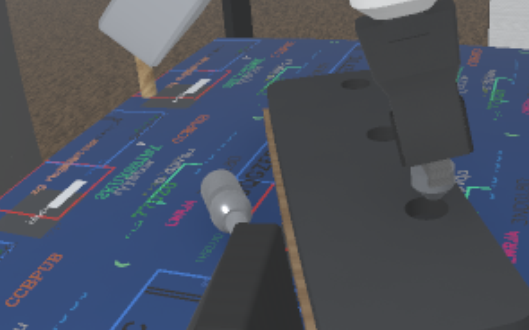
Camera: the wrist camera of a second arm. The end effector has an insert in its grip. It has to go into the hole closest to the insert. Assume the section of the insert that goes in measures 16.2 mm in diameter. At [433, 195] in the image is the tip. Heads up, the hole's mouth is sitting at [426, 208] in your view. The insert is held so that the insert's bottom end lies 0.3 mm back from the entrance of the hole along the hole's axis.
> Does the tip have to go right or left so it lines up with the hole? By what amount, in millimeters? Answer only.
2.7 mm left
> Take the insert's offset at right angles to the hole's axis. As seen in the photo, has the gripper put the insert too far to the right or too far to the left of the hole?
It has put it too far to the right.
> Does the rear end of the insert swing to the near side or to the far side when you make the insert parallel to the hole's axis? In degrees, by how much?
1° to the far side
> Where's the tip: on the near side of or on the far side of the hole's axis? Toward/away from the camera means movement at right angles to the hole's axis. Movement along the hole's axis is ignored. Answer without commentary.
far side
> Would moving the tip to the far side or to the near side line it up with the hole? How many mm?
8.8 mm to the near side
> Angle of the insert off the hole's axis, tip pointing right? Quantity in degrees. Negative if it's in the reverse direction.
2
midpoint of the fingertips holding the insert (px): [434, 138]
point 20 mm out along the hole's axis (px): [426, 159]
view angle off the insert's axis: 58°
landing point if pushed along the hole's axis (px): [433, 195]
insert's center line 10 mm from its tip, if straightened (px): [433, 171]
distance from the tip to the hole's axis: 9.2 mm
